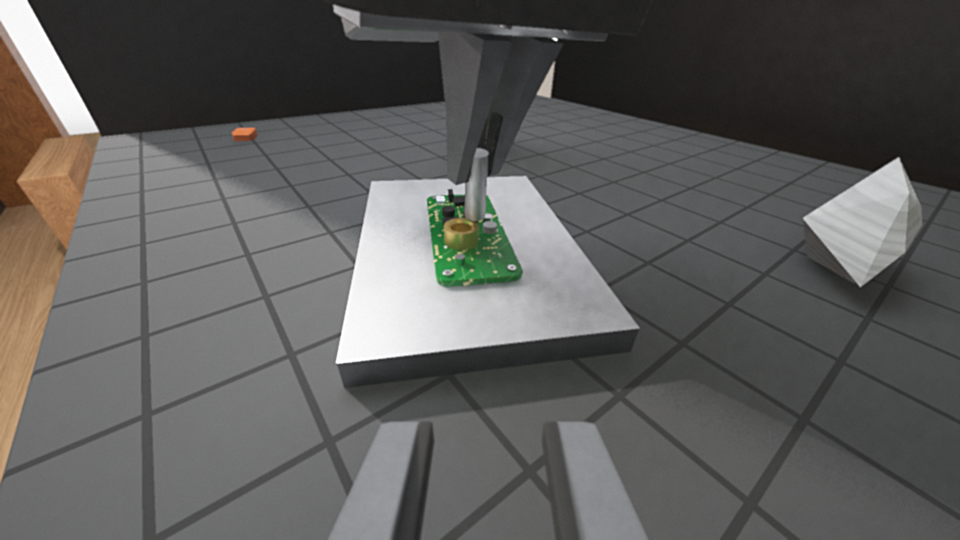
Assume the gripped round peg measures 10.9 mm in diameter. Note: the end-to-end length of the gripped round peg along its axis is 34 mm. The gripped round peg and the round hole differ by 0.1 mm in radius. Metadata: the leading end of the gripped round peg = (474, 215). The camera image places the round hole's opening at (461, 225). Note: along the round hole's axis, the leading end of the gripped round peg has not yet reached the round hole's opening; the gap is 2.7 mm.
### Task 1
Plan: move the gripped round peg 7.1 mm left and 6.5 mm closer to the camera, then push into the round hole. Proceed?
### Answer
Not yet. Swing the gripped round peg's top 5 deg farther from the camera, pivoting on its tip. Then make that move, and slide it straight in.
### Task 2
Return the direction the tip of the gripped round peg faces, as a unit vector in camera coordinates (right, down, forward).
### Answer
[-0.05, 0.76, 0.65]
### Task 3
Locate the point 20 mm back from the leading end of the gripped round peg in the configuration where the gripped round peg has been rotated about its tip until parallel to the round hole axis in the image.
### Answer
(475, 179)
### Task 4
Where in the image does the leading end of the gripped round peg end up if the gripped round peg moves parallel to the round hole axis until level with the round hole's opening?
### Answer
(474, 220)
